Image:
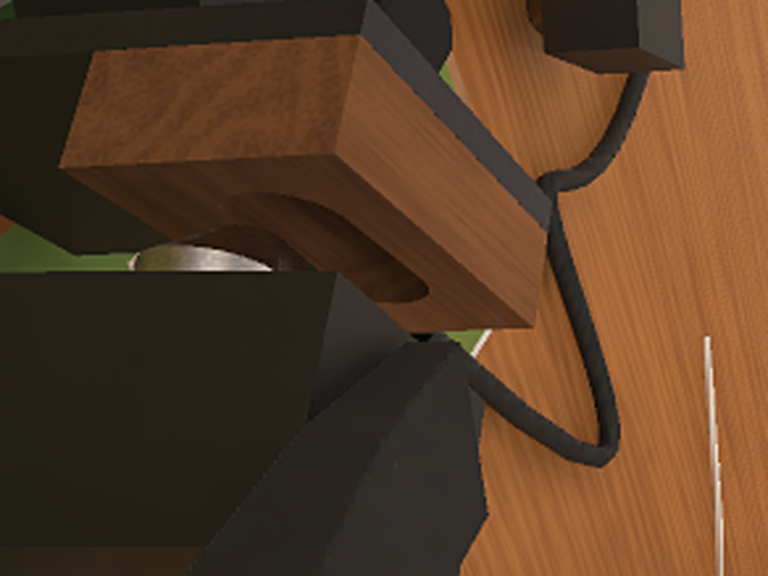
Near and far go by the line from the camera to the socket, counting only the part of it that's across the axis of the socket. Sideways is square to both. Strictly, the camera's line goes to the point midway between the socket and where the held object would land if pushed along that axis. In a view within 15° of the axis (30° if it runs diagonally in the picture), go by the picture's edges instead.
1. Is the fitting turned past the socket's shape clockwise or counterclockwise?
clockwise

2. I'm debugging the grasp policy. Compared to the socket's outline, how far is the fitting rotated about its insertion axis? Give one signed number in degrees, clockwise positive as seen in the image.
6°

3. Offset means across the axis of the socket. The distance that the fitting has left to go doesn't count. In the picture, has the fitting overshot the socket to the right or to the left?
It has overshot to the left.

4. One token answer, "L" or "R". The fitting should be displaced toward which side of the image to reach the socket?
R

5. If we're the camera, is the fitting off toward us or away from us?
toward us
